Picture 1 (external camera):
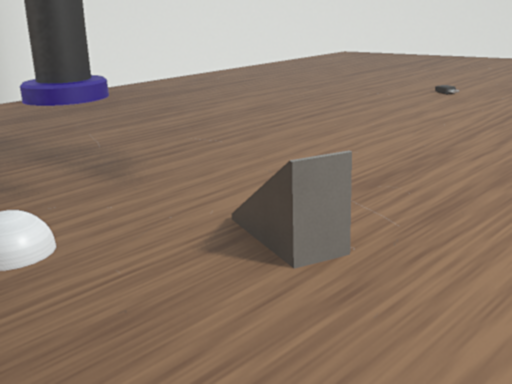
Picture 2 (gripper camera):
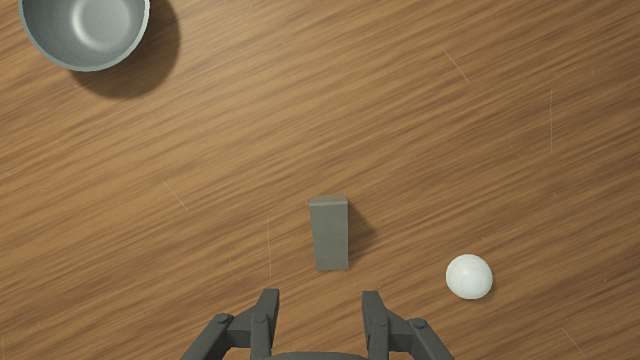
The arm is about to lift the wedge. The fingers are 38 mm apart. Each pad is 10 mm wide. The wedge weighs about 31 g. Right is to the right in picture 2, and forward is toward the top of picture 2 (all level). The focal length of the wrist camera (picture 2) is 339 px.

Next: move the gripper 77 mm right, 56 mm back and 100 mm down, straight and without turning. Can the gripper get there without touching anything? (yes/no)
yes

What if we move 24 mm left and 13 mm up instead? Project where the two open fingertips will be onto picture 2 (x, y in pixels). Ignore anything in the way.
(219, 308) and (309, 311)

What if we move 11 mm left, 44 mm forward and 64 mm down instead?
(274, 189) and (333, 190)

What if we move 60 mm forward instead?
(278, 167) and (362, 168)

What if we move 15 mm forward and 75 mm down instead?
(294, 229) and (350, 231)

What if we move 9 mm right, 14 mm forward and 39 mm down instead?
(303, 245) and (370, 247)

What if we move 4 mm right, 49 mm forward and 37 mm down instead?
(294, 184) and (362, 186)

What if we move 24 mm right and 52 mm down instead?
(329, 262) and (392, 263)
